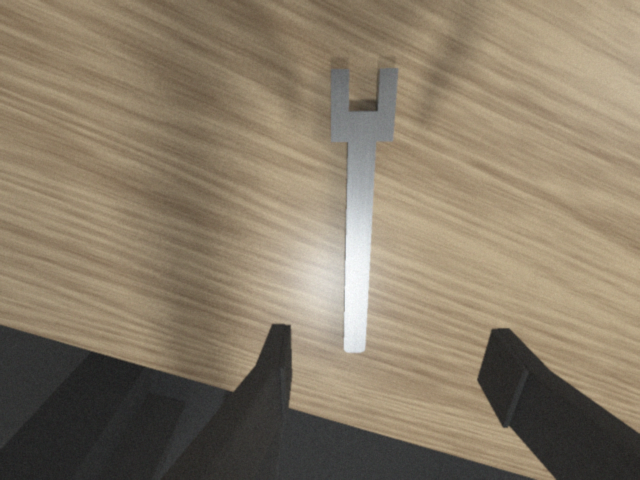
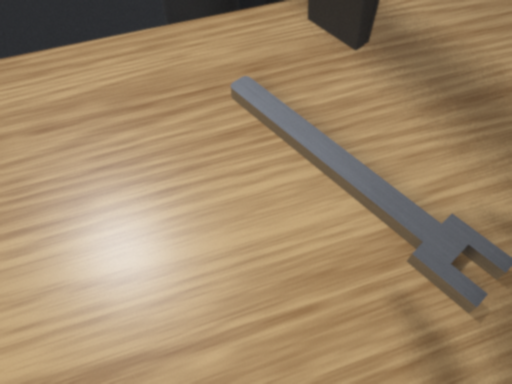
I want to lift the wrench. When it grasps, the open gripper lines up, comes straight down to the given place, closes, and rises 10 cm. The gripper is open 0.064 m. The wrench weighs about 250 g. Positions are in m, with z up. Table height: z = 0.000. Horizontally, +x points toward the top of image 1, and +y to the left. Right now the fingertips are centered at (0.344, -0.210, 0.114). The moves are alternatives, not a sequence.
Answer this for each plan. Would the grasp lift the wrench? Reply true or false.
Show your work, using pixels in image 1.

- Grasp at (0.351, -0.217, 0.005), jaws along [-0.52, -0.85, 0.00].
Open fingertips: (326, 196) and (408, 245)
Their height above the table: 0.005 m
Way in: clear.
The fingers overlap it by 0.004 m from their tips.
Width at the pads: 0.030 m
Once gripped, the pads press on it head-on.
Weight: about 250 g
Center of mass: (358, 221), 0.004 m horizontally from the middle of where it's gripped
The pads can hold that.
Answer: true

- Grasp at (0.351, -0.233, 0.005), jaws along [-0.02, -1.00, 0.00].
Open fingertips: (342, 220) and (442, 222)
Their height above the table: 0.005 m
Way in: clear.
The fingers overlap it by 0.005 m from their tips.
Width at the pads: 0.015 m
Once gripped, the pads press on it head-on.
Weight: about 250 g
Center of mass: (358, 221), 0.001 m horizontally from the middle of where it's gripped
The pads can hold that.
Answer: true

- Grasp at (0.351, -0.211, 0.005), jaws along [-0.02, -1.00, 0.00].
Open fingertips: (309, 220) and (408, 222)
Their height above the table: 0.005 m
Way in: clear.
The fingers overlap it by 0.005 m from their tips.
Width at the pads: 0.016 m
Once gripped, the pads press on it head-on.
Weight: about 250 g
Center of mass: (358, 221), 0.000 m horizontally from the middle of where it's gripped
The pads can hold that.
Answer: true

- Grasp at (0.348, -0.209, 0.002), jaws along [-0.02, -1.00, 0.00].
Open fingertips: (305, 223) and (403, 225)
Their height above the table: 0.002 m
Way in: clear.
The fingers overlap it by 0.007 m from their tips.
Width at the pads: 0.015 m
Once gripped, the pads press on it head-on.
Weight: about 250 g
Center of mass: (358, 221), 0.004 m horizontally from the middle of where it's gripped
The pads can hold that.
Answer: true

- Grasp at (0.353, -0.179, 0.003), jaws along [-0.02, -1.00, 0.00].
Open fingertips: (258, 215) and (358, 217)
Their height above the table: 0.003 m
Way in: a finger hits the wrench at (358, 237).
Answer: false
